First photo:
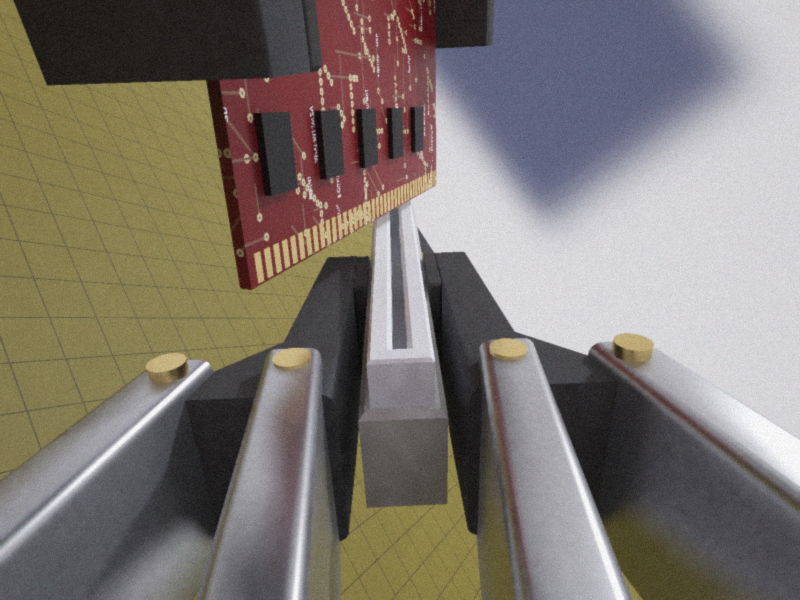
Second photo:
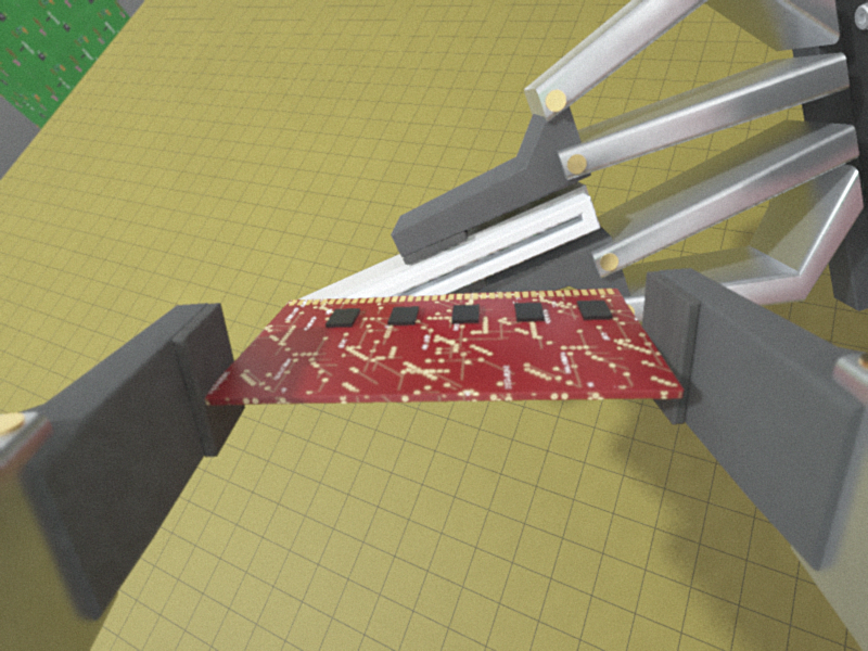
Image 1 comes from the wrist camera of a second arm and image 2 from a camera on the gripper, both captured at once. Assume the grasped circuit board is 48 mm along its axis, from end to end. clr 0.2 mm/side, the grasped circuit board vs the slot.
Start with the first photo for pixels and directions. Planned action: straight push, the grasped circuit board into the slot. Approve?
Not yet. Tilt the grasped circuit board's tail end 6.3° nearer to the camera, pivoting on its leading end. Turn it 20.2° anticlockwise, as seen from its tail end. Shift the grasped circuit board 3.6 mm to the right and 3.0 mm further from the camera. Then slide it straight in.
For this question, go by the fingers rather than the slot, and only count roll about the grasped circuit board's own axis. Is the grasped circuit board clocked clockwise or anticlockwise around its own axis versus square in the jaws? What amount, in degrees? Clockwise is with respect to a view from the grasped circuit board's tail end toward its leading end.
anticlockwise, 0.1°
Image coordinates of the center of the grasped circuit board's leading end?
[375, 217]
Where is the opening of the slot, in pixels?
[395, 234]
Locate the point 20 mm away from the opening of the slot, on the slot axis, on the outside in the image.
[390, 127]
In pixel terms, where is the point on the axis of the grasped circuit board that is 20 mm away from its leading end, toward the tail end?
[369, 102]
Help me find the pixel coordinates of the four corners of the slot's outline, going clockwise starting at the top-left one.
[389, 183], [396, 183], [407, 339], [391, 340]
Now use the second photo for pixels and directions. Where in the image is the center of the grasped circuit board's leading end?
[448, 297]
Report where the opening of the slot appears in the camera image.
[431, 284]
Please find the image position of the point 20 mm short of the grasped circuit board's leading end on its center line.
[443, 329]
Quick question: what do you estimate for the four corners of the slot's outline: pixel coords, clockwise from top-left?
[293, 340], [576, 216], [579, 224], [297, 346]
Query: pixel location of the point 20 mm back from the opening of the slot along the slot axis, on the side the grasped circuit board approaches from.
[432, 311]
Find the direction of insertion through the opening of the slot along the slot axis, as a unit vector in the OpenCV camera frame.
[-0.02, -0.38, 0.93]
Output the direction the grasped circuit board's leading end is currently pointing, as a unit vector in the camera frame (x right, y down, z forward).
[0.08, -0.41, 0.91]
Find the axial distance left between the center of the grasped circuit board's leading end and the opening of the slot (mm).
4.4 mm
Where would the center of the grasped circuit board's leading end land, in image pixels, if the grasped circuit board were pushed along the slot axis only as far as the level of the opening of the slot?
[447, 291]
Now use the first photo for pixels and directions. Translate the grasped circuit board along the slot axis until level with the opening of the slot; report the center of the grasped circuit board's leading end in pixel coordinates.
[377, 240]
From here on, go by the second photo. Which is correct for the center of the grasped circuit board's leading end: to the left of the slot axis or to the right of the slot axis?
right
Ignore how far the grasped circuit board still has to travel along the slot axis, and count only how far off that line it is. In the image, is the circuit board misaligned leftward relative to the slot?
No
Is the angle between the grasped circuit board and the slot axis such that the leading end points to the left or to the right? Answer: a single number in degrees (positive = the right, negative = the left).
6.1
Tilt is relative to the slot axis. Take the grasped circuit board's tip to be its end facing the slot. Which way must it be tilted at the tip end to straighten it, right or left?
left
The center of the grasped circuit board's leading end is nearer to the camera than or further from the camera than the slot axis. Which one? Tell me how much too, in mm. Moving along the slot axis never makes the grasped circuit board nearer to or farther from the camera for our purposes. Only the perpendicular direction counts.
further, 2.3 mm
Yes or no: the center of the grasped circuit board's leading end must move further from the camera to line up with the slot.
no
